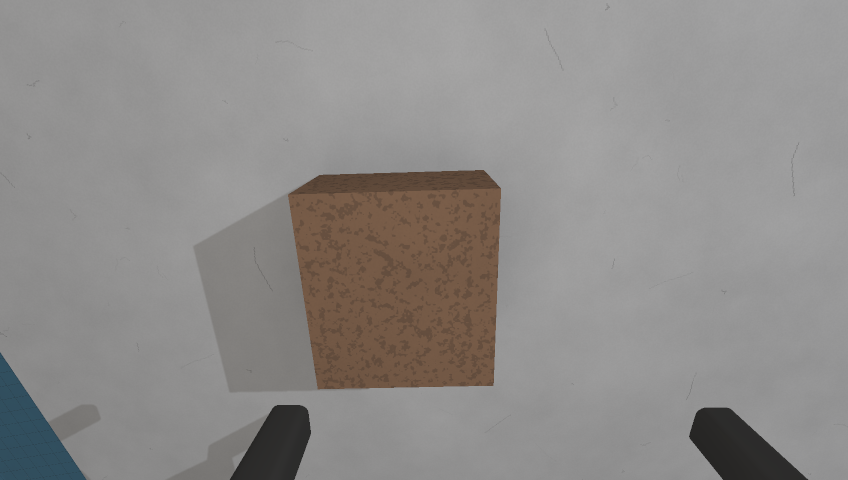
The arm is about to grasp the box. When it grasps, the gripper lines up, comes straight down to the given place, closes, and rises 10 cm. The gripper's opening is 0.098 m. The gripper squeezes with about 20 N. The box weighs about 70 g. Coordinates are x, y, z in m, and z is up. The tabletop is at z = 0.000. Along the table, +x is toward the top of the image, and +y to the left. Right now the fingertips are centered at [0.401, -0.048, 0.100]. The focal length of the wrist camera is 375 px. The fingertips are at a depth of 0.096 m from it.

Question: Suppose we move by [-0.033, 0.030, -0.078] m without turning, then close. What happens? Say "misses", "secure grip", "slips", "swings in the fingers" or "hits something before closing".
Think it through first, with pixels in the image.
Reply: Open fingertips: [301, 348] and [505, 349]
Their height above the table: 0.022 m
Way in: clear.
The fingers overlap it by 0.021 m from their tips.
Width at the pads: 0.076 m
Once gripped, the pads press on it head-on.
Weight: about 70 g
Center of mass: [403, 276], 0.041 m horizontally from the middle of where it's gripped
The pads can hold that.
Answer: secure grip

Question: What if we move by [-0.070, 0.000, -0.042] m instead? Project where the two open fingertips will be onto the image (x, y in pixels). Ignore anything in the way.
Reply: [355, 471] and [586, 473]

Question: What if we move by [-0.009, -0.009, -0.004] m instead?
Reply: [348, 438] and [706, 440]

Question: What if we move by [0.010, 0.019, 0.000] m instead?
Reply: [228, 391] and [623, 394]

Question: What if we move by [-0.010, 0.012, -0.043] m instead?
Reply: [313, 351] and [575, 352]
